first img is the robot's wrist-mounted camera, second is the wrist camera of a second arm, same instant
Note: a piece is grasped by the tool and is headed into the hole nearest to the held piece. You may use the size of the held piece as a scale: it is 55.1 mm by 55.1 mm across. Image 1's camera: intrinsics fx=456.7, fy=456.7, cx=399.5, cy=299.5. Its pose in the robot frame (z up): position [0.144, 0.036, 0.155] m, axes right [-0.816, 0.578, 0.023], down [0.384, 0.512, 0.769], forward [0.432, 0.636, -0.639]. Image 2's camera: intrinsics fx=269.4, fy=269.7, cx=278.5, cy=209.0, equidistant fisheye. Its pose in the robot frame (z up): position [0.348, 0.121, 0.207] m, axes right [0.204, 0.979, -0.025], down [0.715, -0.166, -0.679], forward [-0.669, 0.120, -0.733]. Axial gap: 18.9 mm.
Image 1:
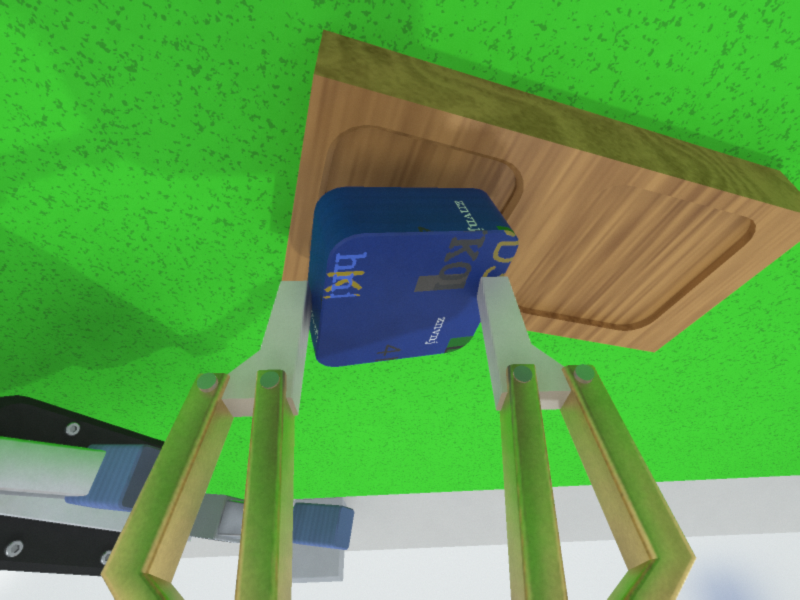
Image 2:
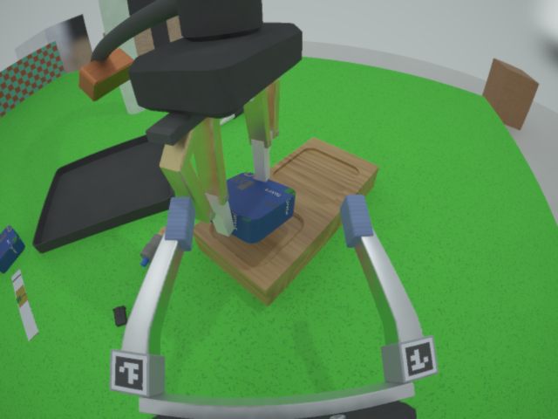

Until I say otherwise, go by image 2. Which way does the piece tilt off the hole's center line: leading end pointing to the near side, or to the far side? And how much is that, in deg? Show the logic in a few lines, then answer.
Leading end at (249, 214)
20 mm back along its center line: (249, 192)
If it were straight, that would be at (246, 196)
The difference has a component of 4.3 px to the far side
At about 0.93 px/mm, that's 4.3 / 0.93 = 4.6 mm
Its back end leans asin(4.6 / 20) = 13° that way, so its leading end points to the near side
=> 13° to the near side
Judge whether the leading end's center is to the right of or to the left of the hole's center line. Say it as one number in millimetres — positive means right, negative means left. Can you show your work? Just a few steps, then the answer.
Leading end at (249, 214), hole at (256, 225)
Gap along the axis ≈ 18.9 mm
Pushed straight in, it lands at (251, 229)
Its miss has a component of 5.4 px left
Scale that way ≈ 1.18 px/mm
Offset = 5.4 / 1.18 = 4.6 mm
=> -4.6
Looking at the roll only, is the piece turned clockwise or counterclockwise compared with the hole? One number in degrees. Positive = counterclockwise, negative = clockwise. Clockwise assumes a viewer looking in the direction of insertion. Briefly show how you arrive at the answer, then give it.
Across its leading end, its midline runs from (225, 202) to (276, 228)
Matched to the hole, that would run from (226, 202) to (274, 229)
So it's rolled about 4° counterclockwise
=> 4
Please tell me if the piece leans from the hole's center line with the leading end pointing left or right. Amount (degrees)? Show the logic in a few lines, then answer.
Leading end at (249, 214)
20 mm back along its center line: (249, 192)
If it were straight, that would be at (246, 196)
The difference has a component of 3.7 px right
At about 1.34 px/mm, that's 3.7 / 1.34 = 2.8 mm
Its back end leans asin(2.8 / 20) = 8° that way, so its leading end points left
=> 8° left
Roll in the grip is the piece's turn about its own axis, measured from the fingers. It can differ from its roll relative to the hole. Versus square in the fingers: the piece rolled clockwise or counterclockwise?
Clockwise
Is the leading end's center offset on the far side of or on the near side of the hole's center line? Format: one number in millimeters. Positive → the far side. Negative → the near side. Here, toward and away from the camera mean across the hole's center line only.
-4.0
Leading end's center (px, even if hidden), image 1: (393, 258)
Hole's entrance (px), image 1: (409, 223)
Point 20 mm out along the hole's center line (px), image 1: (411, 264)
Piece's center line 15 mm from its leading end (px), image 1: (407, 291)
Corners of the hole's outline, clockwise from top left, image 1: (340, 122), (530, 172), (457, 293), (309, 266)
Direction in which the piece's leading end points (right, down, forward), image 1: [-0.29, -0.73, 0.62]
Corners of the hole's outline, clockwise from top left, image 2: (206, 229), (255, 190), (307, 221), (257, 269)
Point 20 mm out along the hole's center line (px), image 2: (254, 209)
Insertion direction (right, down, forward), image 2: [0.03, 0.68, 0.73]
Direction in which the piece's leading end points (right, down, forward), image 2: [-0.07, 0.84, 0.54]
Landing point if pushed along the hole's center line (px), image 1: (393, 220)
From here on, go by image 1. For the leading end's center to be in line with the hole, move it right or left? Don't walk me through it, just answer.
Right
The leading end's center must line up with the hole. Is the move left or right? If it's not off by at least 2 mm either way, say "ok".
Right
